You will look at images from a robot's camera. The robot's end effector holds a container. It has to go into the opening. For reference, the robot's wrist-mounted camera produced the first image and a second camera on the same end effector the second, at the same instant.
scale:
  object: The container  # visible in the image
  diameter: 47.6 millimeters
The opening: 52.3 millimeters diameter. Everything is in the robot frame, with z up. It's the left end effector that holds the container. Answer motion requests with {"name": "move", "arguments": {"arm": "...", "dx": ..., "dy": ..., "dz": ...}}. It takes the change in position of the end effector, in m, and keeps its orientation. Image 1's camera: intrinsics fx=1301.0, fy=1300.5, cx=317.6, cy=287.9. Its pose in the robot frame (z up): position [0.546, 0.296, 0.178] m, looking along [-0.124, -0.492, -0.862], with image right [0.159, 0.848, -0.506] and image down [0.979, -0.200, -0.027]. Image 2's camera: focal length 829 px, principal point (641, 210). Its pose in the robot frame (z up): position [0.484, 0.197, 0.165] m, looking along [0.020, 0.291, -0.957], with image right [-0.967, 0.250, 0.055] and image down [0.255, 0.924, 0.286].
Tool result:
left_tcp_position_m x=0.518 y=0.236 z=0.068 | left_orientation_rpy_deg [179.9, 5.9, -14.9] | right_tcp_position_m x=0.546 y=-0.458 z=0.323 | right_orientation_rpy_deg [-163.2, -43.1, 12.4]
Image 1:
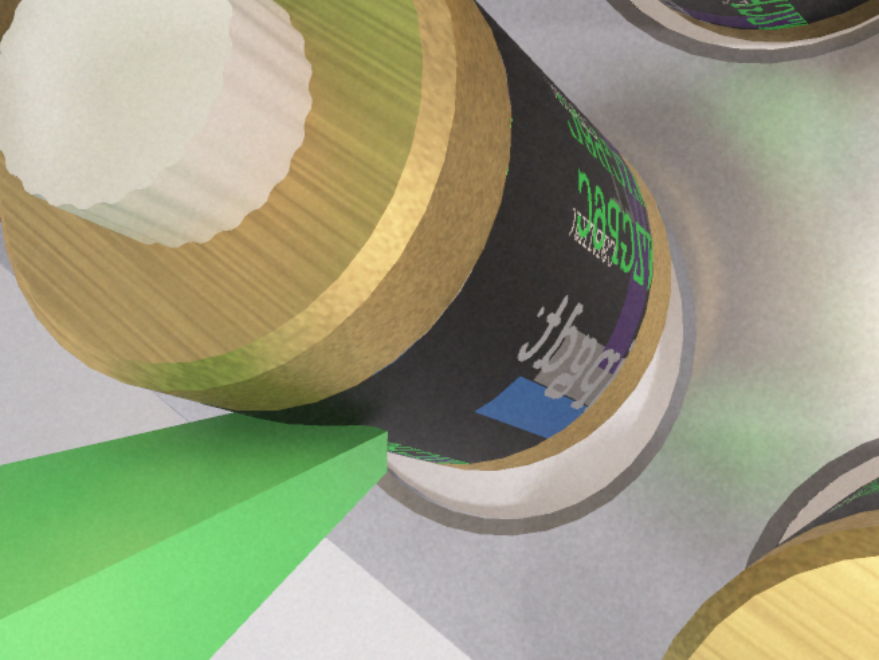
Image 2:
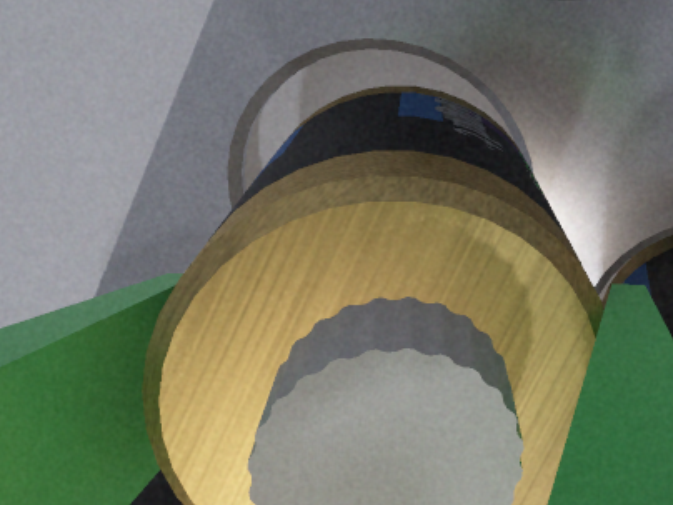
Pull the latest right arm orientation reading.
[-163.2, -43.1, 12.4]
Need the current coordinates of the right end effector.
x=0.546 y=-0.458 z=0.323
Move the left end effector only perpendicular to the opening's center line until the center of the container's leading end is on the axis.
{"name": "move", "arguments": {"arm": "left", "dx": 0.004, "dy": -0.004, "dz": 0.000}}
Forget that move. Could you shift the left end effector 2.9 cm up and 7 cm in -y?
{"name": "move", "arguments": {"arm": "left", "dx": 0.000, "dy": -0.070, "dz": 0.029}}
